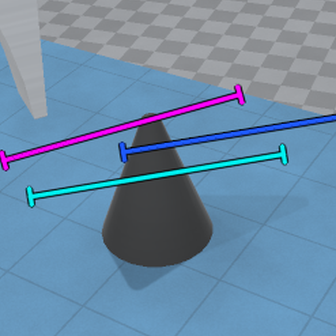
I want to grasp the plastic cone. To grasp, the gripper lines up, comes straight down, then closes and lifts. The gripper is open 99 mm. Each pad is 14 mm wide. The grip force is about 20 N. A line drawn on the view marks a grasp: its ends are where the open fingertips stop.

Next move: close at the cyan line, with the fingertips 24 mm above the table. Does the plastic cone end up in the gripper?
Yes
